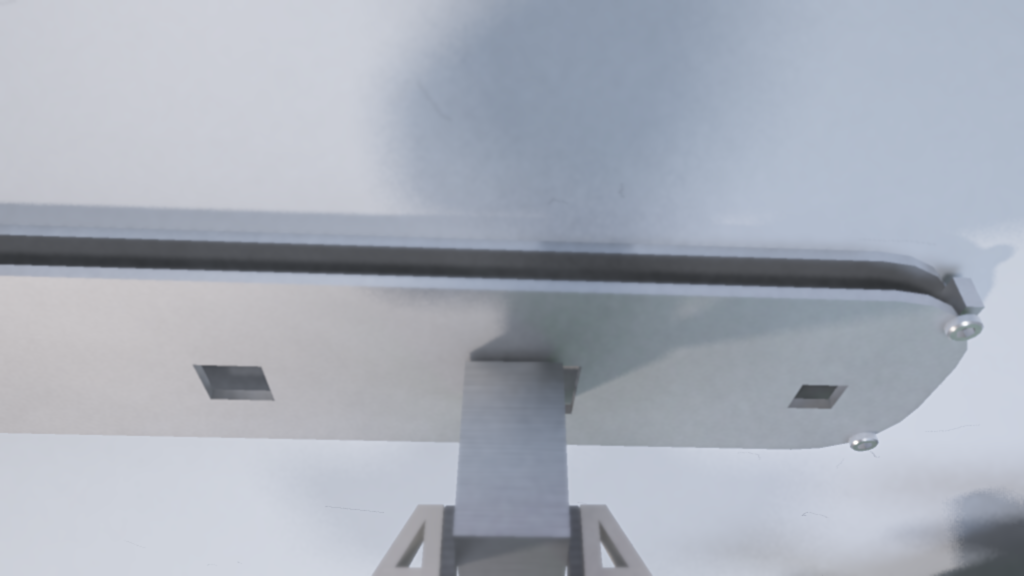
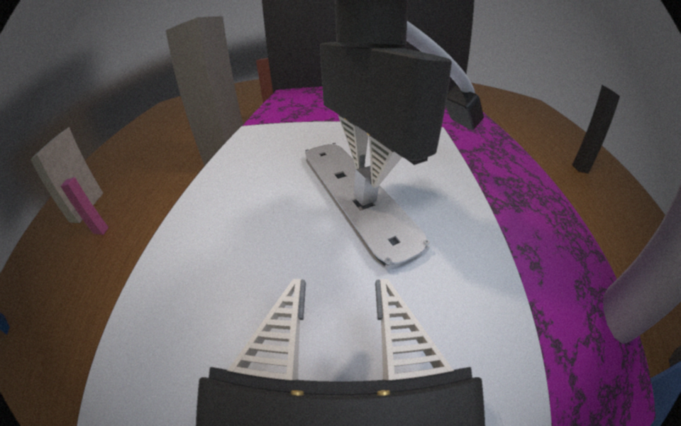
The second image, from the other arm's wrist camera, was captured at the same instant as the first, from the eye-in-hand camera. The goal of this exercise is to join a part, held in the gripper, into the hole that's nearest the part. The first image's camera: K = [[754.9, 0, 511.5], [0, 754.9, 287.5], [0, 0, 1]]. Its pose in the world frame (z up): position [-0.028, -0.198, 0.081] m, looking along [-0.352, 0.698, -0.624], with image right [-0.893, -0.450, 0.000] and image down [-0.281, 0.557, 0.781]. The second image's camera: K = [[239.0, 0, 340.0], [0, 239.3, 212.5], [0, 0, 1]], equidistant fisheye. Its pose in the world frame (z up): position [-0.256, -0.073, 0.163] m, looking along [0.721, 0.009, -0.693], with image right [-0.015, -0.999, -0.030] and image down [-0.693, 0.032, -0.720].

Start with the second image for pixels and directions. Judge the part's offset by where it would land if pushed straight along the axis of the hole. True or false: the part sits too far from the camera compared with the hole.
True
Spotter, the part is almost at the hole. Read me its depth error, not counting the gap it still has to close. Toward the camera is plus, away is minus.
-4.4 mm
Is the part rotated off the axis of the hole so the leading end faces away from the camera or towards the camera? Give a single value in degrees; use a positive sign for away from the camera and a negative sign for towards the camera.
-2.9
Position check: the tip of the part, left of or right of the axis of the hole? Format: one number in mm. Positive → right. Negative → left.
1.2
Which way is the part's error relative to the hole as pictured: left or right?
Right
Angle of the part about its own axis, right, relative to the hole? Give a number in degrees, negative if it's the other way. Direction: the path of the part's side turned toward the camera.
2.6
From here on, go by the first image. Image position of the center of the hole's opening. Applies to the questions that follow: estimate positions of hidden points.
(530, 390)
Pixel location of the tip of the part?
(514, 390)
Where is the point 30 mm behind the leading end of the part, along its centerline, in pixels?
(511, 555)
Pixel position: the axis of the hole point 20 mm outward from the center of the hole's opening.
(531, 495)
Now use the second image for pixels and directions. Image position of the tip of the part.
(365, 198)
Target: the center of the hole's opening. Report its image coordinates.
(363, 202)
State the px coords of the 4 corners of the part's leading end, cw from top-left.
(353, 196), (367, 191), (376, 201), (362, 205)
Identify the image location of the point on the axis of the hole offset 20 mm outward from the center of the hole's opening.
(364, 186)
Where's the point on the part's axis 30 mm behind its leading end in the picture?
(368, 172)
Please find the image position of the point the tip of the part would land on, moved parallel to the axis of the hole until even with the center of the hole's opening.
(364, 200)
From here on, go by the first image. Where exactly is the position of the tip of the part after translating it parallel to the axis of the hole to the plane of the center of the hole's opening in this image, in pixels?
(513, 380)
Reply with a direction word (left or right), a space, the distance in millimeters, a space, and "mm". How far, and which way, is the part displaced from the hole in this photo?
left 2.9 mm
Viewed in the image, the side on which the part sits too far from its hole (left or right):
Left
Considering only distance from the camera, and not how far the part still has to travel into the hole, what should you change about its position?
Move it farther from the camera
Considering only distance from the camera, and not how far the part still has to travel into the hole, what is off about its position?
It is too close to the camera
